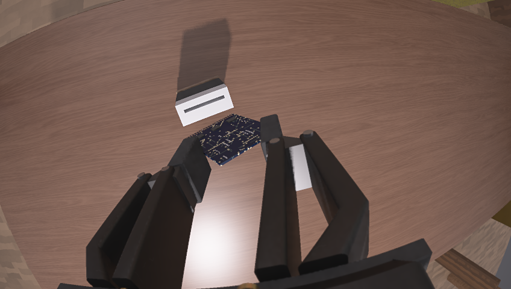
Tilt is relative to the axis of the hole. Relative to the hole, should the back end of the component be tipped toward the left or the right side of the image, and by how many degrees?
Toward the left side, 20 degrees

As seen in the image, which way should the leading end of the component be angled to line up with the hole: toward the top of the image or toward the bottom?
top
